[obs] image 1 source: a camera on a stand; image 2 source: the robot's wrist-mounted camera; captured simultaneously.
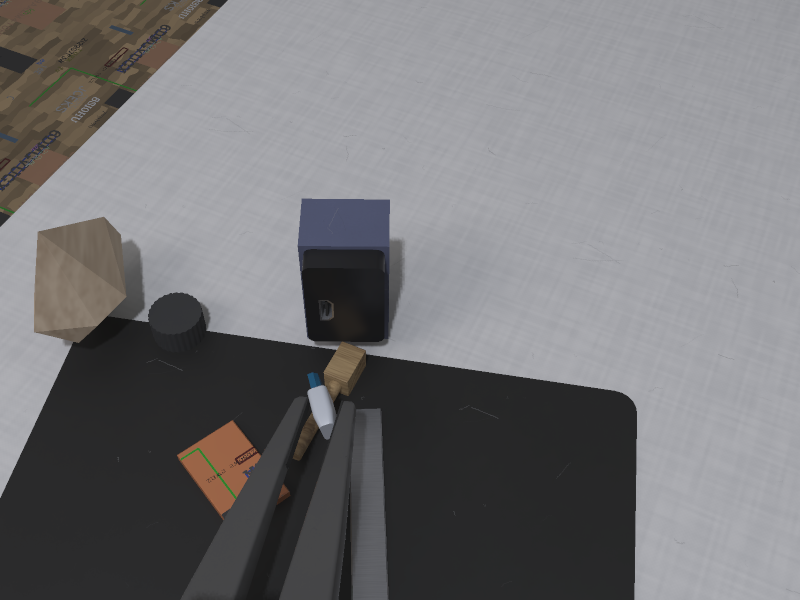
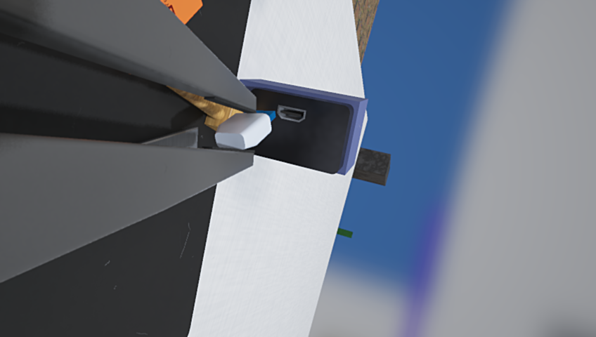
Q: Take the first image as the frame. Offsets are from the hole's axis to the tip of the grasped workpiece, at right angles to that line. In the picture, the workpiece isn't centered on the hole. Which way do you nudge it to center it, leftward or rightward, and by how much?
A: Rightward, 3.2 mm
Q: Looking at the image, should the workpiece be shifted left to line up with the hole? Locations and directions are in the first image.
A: No
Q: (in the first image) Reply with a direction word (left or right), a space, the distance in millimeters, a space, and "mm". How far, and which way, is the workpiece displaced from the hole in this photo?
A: left 3.2 mm
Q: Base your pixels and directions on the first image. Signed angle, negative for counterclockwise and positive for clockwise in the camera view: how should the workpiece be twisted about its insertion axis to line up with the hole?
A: 11°
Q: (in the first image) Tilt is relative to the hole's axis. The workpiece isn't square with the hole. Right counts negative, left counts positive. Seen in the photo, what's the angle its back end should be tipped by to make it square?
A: 16°
